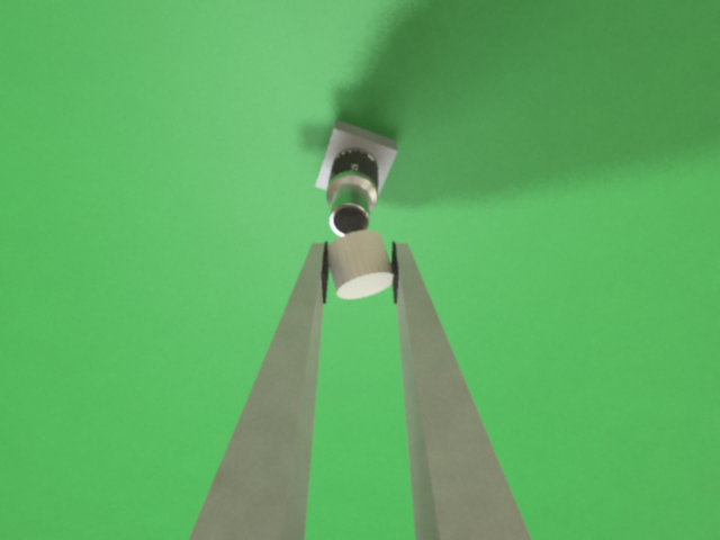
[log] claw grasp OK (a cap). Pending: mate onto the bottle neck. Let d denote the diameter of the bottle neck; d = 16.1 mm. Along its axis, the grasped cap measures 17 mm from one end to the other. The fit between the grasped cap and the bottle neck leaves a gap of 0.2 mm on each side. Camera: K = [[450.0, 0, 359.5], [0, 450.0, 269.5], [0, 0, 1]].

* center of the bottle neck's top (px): (349, 221)
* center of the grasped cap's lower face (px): (353, 245)
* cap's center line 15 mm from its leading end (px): (364, 281)
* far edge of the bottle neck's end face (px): (347, 238)
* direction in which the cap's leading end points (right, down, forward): [-0.26, -0.89, 0.38]
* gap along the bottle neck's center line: 13 mm
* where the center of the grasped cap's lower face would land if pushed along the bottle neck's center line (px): (355, 226)
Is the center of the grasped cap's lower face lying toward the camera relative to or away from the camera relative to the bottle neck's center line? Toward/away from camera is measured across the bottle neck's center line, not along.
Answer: away
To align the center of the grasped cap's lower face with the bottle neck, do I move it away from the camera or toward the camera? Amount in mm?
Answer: toward, 2 mm
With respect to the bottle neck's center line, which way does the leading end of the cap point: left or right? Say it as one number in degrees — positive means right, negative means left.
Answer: -20
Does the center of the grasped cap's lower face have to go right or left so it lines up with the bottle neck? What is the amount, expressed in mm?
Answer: left, 3 mm
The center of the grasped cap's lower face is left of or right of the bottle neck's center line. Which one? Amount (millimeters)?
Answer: right, 3 mm
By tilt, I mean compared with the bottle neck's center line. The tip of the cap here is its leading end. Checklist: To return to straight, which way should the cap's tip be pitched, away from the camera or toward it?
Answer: The tip should be pitched 28° away from the camera.
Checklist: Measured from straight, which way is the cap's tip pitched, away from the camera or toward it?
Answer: The tip is pitched 28° toward the camera.
